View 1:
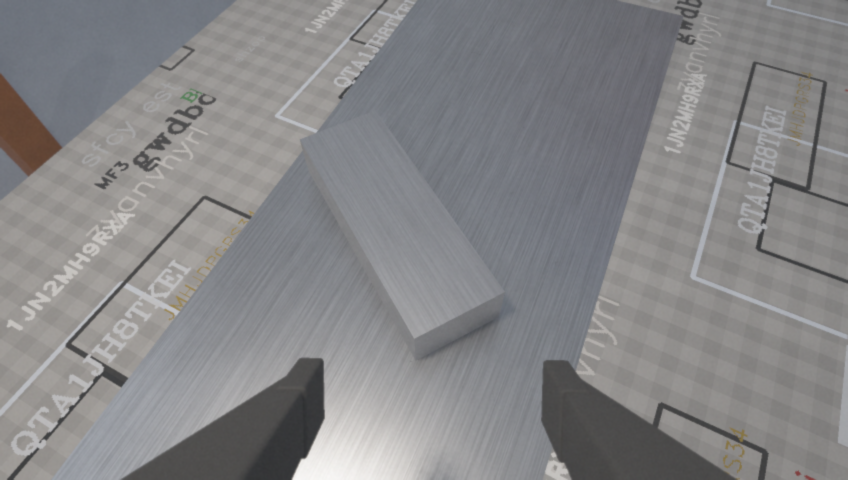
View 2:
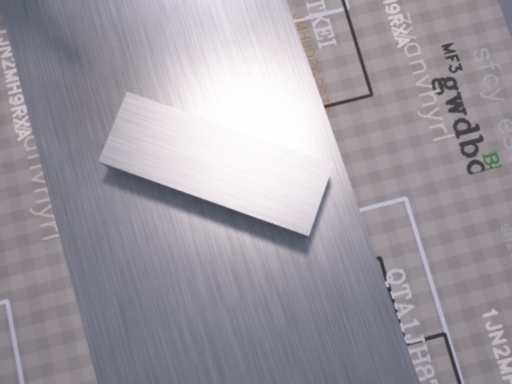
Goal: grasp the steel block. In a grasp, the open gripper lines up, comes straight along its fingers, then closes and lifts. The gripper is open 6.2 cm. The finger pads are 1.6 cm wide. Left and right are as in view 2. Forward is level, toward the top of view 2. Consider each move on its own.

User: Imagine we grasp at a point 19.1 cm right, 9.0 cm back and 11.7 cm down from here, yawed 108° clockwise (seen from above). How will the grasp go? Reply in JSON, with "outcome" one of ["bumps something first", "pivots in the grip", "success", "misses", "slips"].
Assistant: {"outcome": "slips"}

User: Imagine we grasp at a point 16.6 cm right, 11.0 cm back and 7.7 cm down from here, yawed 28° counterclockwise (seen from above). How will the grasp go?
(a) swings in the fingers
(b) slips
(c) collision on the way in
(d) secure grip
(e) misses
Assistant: e
